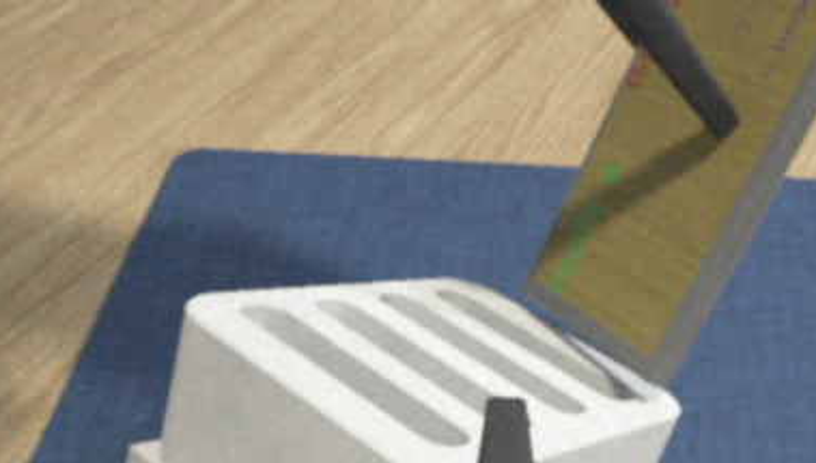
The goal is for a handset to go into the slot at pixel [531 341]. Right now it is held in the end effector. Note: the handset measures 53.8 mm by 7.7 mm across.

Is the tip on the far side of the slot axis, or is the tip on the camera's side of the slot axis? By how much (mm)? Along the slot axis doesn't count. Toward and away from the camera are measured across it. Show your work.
Tip at [588, 338], slot at [531, 341]
Gap along the axis ≈ 4.0 mm
Pushed straight in, it lands at [582, 353]
Its miss has a component of 7.6 px away from the camera
Scale that way ≈ 1.35 px/mm
Offset = 7.6 / 1.35 = 5.6 mm
So: far side, 5.6 mm
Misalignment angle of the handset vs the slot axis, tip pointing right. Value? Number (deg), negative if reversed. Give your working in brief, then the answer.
Tip at [588, 338]
50 mm back along its center line: [691, 137]
If it were straight, that would be at [669, 129]
The difference has a component of 24.5 px right
At about 4.54 px/mm, that's 24.5 / 4.54 = 5.4 mm
Its back end leans asin(5.4 / 50) = 6° that way, so its tip points left
So: -6
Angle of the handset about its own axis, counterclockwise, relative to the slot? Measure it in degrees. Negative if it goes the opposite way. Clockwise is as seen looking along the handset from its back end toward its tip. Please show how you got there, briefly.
Across its tip, its midline runs from [527, 294] to [658, 387]
Matched to the slot, that would run from [508, 289] to [675, 391]
So it's rolled about 17° clockwise
So: -17
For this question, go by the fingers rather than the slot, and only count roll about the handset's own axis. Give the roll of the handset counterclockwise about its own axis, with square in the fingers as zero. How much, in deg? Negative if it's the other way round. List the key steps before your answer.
Across its tip, its midline runs from [527, 294] to [658, 387]
Square in the fingers, that would run from [568, 311] to [612, 370]
So it's rolled about 29° counterclockwise
So: 29
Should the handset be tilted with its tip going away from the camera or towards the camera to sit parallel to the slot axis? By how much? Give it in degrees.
away, 9°
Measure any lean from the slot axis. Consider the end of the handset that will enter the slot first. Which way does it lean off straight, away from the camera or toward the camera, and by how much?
Toward the camera, 9°
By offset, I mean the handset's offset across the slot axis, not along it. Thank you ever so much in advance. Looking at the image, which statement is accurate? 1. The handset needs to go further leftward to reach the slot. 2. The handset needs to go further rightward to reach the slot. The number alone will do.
1
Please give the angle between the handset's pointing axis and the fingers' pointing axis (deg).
68°
